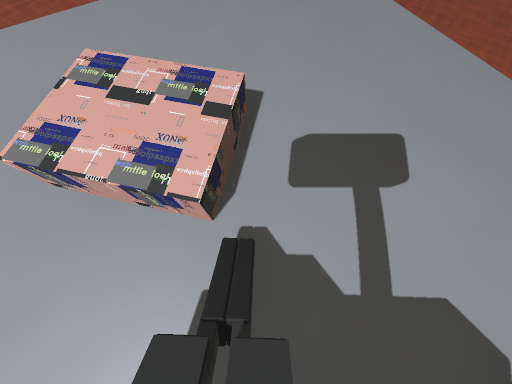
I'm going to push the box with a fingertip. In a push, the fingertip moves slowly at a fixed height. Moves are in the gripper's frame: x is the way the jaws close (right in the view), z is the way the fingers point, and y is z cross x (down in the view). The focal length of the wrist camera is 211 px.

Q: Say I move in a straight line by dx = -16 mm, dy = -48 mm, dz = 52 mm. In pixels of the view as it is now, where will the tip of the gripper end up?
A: (220, 137)

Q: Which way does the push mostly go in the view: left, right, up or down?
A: up

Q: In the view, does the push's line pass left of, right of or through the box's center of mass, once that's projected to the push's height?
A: Right of it

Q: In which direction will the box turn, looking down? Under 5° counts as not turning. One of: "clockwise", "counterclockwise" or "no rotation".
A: counterclockwise
